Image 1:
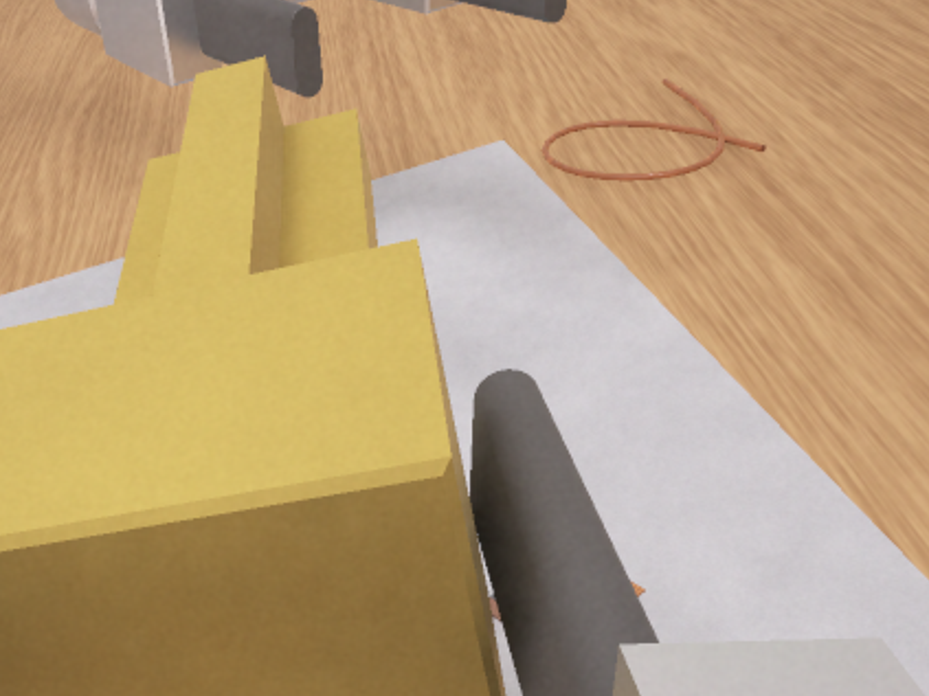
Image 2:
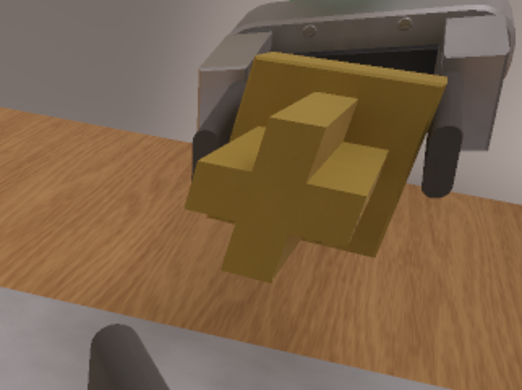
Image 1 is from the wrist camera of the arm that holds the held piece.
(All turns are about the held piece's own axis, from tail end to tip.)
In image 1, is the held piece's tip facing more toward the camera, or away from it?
away

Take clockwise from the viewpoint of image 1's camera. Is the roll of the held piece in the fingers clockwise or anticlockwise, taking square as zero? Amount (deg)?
12 degrees anticlockwise

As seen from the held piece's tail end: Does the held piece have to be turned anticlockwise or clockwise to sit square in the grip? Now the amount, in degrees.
12 degrees clockwise

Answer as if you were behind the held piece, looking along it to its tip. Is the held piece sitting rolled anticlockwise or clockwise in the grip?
anticlockwise

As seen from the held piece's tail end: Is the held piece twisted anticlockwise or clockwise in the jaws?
anticlockwise
